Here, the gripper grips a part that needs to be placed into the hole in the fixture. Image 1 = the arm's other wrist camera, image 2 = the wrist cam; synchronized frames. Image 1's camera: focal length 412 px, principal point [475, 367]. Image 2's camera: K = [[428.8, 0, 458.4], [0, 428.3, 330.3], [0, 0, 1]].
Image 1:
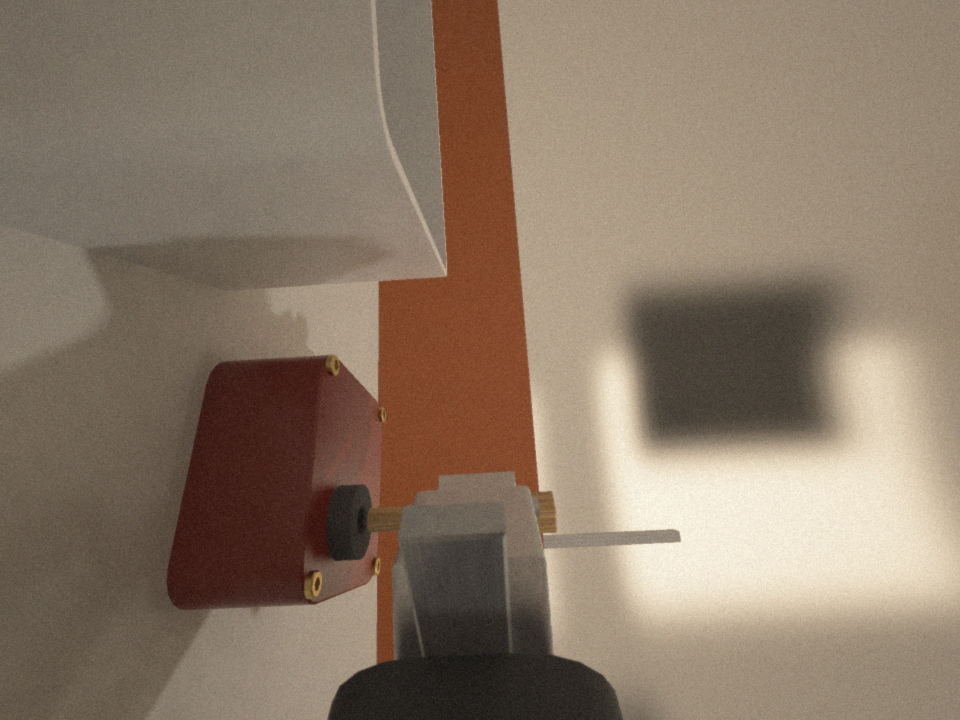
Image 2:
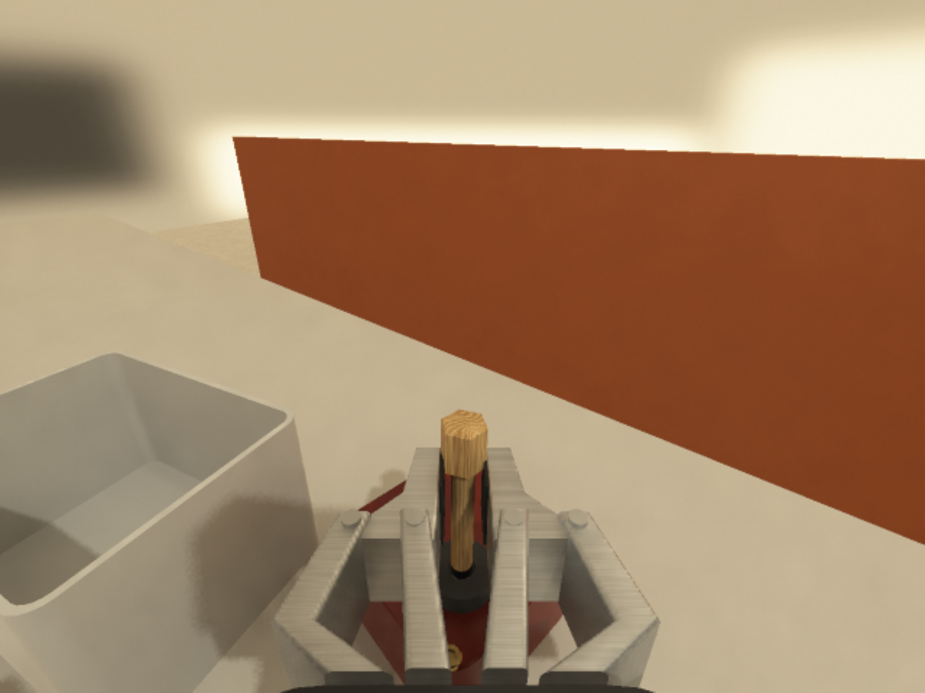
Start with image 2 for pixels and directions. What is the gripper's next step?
It's lined up and straight, so guide it straight in.
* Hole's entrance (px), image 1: [362, 520]
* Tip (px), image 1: [370, 520]
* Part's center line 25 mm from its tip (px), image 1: [449, 516]
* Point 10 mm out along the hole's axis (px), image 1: [393, 519]
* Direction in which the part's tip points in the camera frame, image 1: [-1.00, 0.05, 0.03]
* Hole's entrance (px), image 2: [461, 566]
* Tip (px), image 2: [461, 561]
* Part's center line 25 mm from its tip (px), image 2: [462, 507]
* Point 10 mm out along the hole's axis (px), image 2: [461, 546]
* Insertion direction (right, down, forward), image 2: [0.00, 0.90, 0.43]
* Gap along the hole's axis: 0.0028 m
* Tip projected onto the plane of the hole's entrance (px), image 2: [461, 566]
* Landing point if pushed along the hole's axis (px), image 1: [362, 520]
